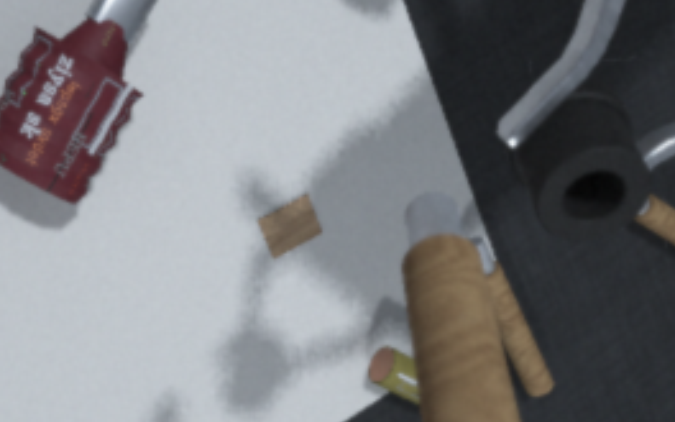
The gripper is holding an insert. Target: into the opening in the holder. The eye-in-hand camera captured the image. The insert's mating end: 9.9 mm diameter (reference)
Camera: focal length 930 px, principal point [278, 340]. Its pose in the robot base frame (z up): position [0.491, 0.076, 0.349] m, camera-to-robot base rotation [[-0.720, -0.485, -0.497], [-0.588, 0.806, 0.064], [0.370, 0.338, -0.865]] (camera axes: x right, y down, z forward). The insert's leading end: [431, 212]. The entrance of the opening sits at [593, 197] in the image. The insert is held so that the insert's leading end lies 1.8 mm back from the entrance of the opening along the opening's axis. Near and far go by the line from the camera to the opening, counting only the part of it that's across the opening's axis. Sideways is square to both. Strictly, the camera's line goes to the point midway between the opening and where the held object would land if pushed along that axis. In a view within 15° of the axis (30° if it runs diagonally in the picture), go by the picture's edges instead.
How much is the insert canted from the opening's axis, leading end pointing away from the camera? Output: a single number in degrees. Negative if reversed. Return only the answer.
1
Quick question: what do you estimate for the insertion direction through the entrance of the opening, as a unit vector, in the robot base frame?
[0.00, -0.50, -0.87]
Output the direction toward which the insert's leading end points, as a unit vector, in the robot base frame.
[-0.03, -0.51, -0.86]
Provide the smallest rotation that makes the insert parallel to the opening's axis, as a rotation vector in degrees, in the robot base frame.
[1, -2, 1]
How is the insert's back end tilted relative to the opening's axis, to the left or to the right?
left
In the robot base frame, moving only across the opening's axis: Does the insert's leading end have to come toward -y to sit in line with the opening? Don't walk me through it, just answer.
yes
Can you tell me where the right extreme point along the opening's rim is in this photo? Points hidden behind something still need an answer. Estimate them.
[624, 186]
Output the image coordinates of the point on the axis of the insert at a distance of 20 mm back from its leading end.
[444, 282]
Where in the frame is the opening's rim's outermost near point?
[587, 174]
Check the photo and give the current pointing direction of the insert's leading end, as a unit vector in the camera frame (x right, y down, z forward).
[0.01, -0.69, 0.72]
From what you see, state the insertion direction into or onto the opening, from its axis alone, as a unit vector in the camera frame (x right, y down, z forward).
[-0.03, -0.69, 0.72]
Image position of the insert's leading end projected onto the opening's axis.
[596, 203]
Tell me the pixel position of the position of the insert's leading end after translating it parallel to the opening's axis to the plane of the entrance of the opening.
[429, 206]
